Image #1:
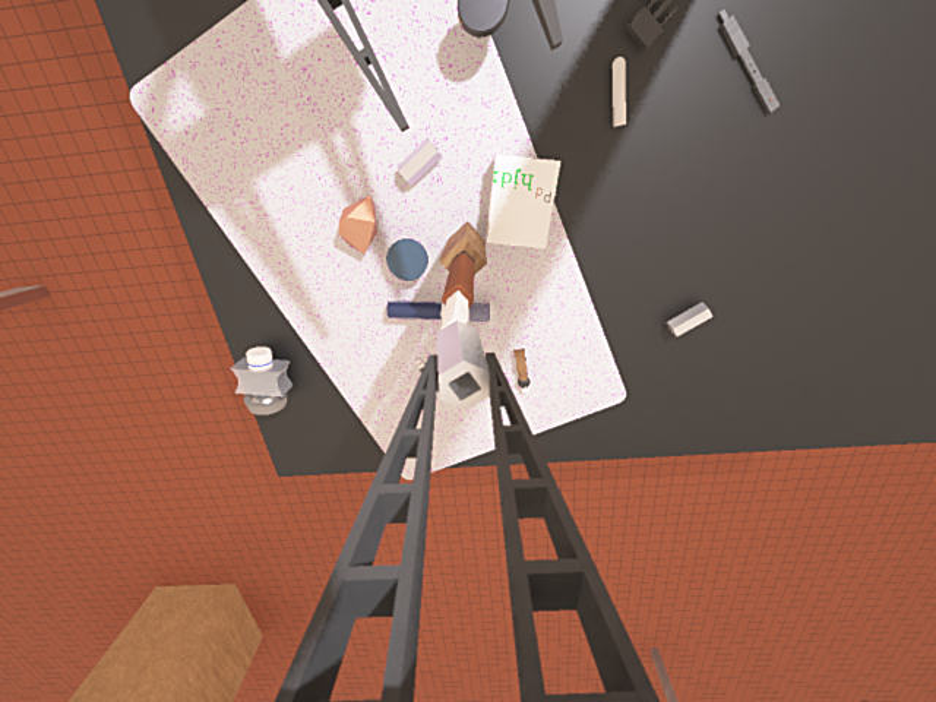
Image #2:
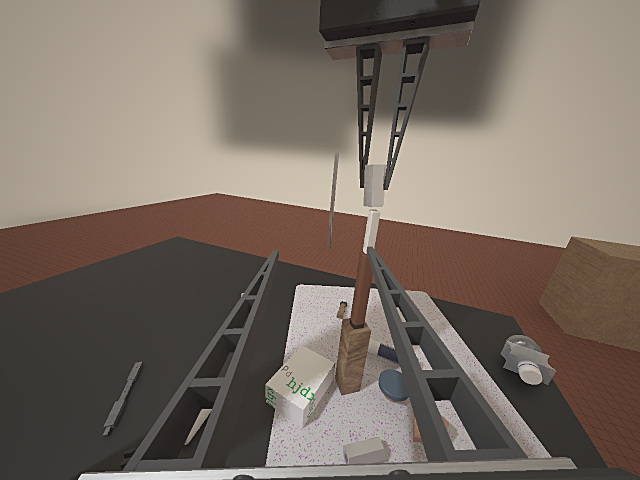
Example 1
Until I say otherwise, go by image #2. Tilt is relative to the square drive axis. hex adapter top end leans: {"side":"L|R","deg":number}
{"side":"L","deg":5.9}

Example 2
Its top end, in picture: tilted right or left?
left

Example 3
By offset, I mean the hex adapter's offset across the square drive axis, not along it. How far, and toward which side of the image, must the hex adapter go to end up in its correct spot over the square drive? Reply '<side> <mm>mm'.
right 1.9mm

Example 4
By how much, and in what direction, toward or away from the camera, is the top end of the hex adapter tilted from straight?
2.3° away from the camera

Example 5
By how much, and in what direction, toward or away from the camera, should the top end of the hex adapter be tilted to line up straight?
2.3° toward the camera

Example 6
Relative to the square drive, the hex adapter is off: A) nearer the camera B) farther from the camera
B

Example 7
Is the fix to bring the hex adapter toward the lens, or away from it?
Toward the lens, 3.3 mm.

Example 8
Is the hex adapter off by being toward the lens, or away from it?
Away from the lens, 3.3 mm.
